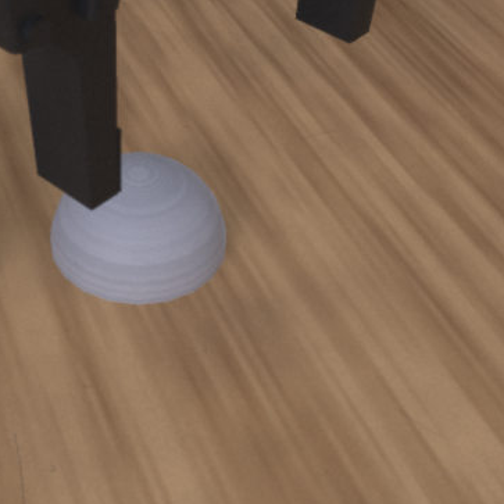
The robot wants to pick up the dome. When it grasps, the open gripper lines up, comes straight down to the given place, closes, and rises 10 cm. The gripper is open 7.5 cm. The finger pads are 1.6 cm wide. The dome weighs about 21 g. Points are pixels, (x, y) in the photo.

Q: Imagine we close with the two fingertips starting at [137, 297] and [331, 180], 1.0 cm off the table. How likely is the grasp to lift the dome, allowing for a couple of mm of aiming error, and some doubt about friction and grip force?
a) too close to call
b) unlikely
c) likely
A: b
